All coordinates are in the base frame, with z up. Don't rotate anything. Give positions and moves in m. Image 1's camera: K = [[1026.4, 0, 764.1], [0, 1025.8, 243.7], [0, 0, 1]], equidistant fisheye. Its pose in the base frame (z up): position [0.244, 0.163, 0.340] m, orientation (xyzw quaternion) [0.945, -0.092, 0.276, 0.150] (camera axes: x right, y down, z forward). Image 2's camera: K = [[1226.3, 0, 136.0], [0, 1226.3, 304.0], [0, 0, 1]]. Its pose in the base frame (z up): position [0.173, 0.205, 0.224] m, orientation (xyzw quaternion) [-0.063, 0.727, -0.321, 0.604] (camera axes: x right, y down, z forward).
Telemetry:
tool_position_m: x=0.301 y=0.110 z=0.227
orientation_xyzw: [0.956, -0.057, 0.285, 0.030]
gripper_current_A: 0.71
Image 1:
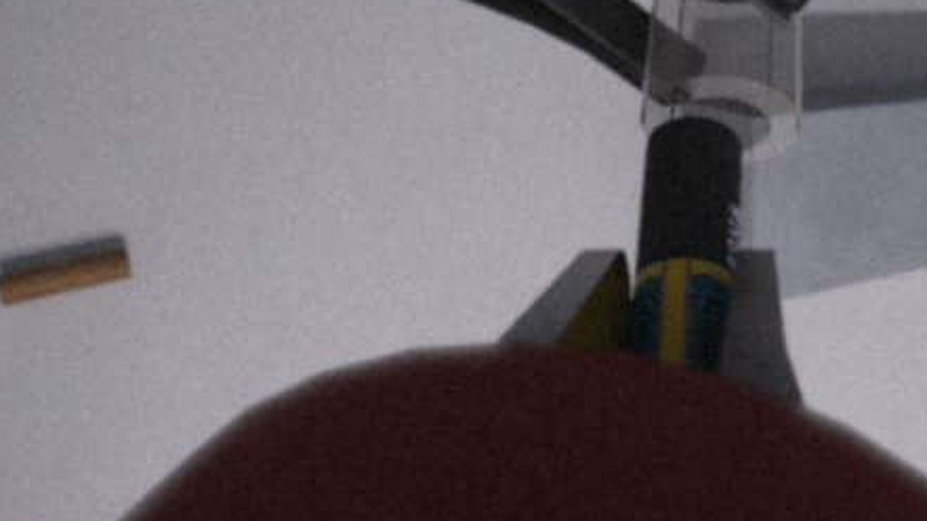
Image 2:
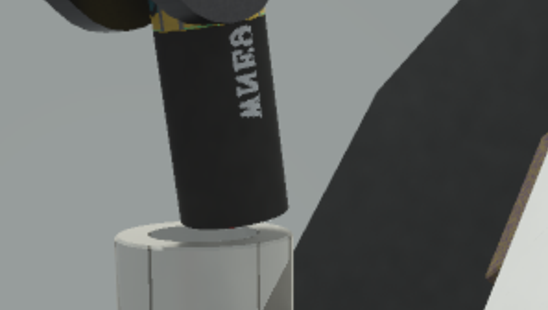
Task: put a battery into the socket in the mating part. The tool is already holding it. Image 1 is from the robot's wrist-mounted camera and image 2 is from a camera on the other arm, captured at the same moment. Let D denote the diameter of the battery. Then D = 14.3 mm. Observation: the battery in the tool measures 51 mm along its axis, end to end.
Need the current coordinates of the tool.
x=0.301 y=0.110 z=0.227
